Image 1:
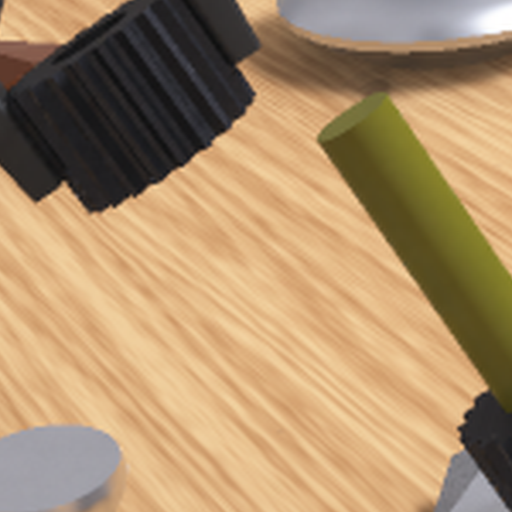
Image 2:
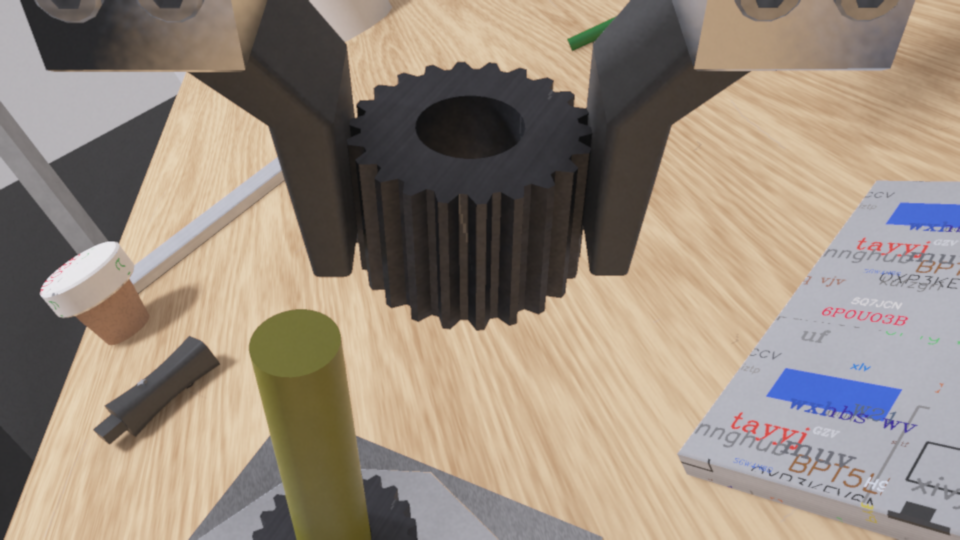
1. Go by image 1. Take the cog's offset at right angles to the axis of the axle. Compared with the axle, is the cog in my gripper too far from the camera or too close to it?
It's too close to the camera.

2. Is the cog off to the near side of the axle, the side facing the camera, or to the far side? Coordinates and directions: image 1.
near

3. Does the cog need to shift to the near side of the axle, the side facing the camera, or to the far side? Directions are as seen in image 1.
far

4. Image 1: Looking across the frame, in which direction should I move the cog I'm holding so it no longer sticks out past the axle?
To the right.
